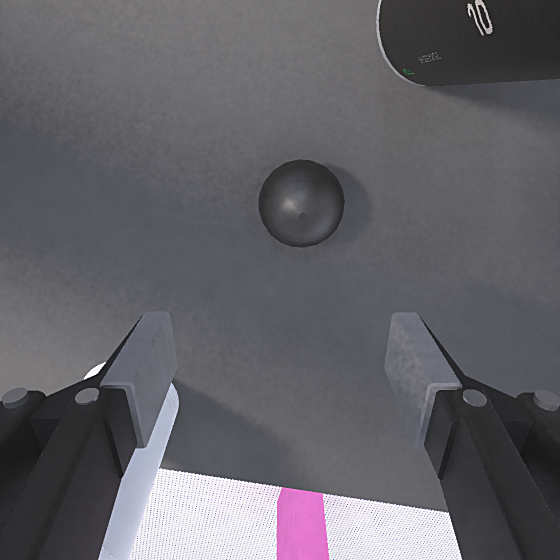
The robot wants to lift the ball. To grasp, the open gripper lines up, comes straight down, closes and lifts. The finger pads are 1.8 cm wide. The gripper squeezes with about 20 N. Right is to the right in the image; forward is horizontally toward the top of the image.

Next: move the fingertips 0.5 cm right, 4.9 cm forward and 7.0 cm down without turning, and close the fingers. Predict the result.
A finger catches its edge, and pushes it aside.
